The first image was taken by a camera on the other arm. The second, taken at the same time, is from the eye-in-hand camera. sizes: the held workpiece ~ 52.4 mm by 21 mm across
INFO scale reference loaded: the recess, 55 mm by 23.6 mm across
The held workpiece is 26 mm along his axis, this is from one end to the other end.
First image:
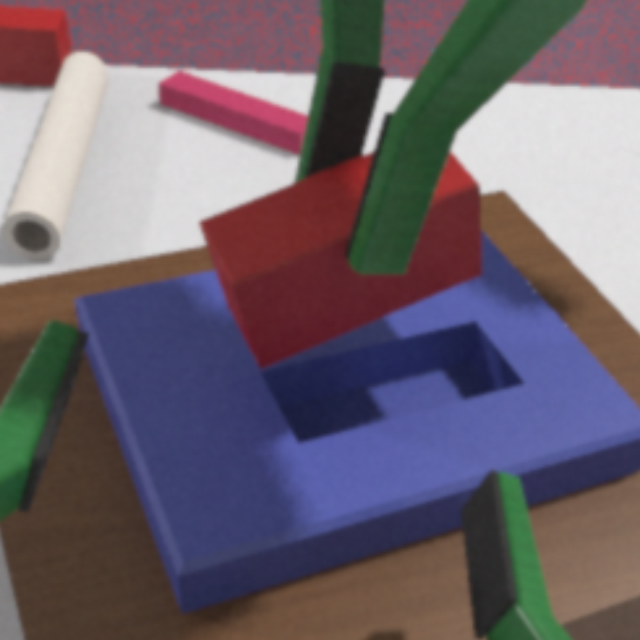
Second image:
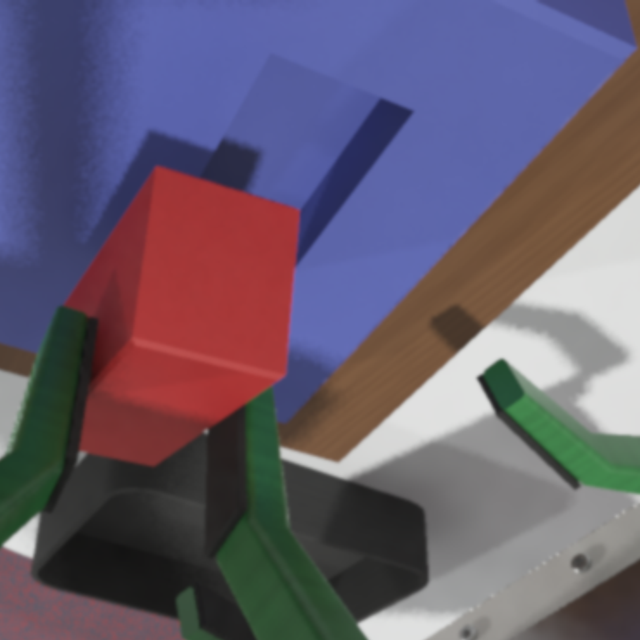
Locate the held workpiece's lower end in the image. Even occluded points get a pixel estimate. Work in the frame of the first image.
(353, 293)

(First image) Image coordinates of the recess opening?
(393, 377)

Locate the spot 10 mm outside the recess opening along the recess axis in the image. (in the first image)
(398, 343)

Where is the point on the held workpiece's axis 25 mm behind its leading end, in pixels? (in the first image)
(337, 203)

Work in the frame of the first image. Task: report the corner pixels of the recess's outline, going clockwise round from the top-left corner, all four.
(259, 371), (475, 320), (525, 383), (298, 443)

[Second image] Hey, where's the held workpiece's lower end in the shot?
(166, 261)

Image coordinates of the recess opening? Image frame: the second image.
(263, 205)

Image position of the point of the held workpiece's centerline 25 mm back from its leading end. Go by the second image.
(146, 411)

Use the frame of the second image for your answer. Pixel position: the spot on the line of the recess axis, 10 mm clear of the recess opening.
(261, 250)

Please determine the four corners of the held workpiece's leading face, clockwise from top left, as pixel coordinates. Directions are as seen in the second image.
(159, 165), (293, 206), (170, 331), (66, 304)

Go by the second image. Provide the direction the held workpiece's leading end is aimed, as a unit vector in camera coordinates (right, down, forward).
[0.10, -0.94, 0.32]

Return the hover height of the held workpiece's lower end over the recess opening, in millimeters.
14.4 mm

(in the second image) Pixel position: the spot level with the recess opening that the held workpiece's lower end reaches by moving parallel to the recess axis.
(173, 195)

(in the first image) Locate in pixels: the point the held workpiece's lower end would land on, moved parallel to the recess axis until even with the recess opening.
(349, 343)

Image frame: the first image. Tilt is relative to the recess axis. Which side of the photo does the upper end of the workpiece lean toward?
The left.

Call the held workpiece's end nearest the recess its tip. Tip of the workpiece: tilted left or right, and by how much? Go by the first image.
Right by 10.8°

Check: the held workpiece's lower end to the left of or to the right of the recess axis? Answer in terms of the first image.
left

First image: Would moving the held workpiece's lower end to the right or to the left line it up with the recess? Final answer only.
right

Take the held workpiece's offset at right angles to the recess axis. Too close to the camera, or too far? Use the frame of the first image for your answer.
Too far.

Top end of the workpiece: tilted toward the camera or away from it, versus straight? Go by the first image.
Toward

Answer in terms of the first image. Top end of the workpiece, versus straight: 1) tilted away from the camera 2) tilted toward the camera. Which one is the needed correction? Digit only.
1

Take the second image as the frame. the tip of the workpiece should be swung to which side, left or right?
left

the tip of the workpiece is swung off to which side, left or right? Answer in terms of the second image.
right
